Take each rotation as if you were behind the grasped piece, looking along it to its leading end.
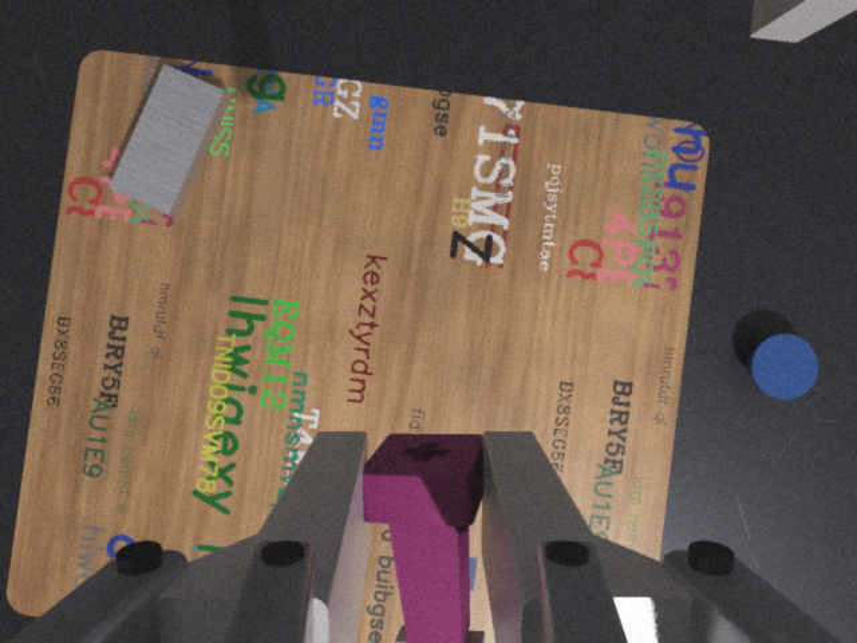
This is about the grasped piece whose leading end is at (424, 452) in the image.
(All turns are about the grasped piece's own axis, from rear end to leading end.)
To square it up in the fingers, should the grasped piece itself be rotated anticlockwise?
No
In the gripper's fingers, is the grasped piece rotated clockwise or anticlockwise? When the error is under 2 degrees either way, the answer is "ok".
Anticlockwise
